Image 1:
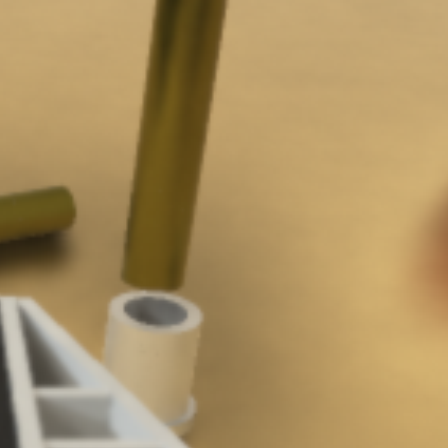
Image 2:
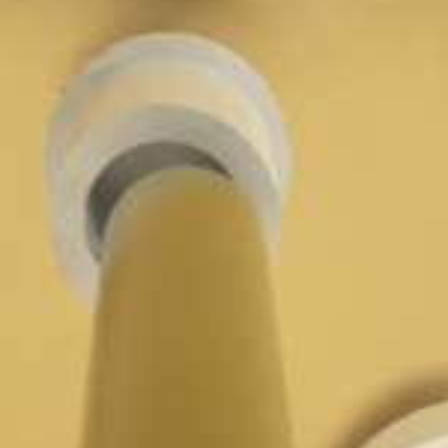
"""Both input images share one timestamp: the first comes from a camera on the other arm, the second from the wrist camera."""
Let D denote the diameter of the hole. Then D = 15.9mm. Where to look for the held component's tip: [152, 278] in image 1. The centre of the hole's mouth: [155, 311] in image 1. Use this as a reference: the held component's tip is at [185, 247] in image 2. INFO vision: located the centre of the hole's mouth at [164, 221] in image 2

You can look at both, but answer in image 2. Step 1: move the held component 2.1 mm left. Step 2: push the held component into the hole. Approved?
Yes. It's already straight, so go ahead.
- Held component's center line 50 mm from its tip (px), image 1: [180, 80]
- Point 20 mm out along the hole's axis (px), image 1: [166, 238]
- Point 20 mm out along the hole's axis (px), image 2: [162, 275]
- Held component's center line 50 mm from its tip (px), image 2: [185, 417]
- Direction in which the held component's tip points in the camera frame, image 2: [0.00, -0.39, 0.92]
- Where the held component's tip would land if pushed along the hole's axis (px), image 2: [185, 223]
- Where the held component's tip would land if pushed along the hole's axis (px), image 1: [147, 312]
